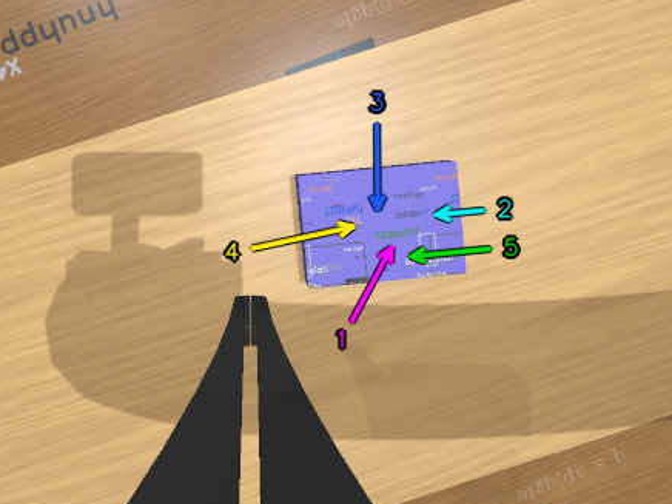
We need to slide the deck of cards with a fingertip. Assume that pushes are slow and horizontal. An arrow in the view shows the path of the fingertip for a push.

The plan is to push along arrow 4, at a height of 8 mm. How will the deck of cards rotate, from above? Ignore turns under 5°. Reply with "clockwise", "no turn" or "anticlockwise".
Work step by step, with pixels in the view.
The push goes from (253, 248) to (352, 226).
In the view, it goes mostly right.
The center of mass is at (378, 222).
The push's line passes through the center of mass.
Pushing right, through the center of mass, slides it with almost no turn.
Answer: no turn
